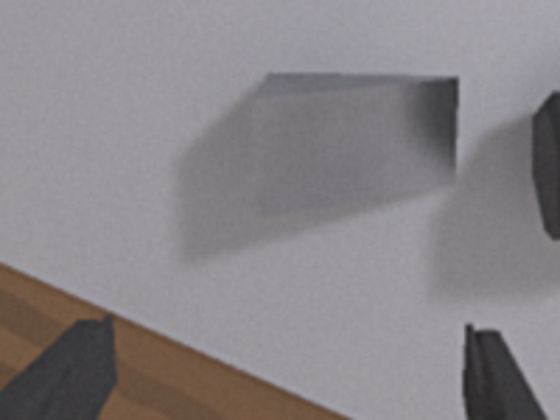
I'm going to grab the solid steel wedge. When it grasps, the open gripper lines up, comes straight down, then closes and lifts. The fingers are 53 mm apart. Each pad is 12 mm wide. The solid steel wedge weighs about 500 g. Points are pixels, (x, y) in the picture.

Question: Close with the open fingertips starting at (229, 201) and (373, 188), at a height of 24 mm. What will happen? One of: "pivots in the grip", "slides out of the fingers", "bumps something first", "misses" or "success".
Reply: slides out of the fingers
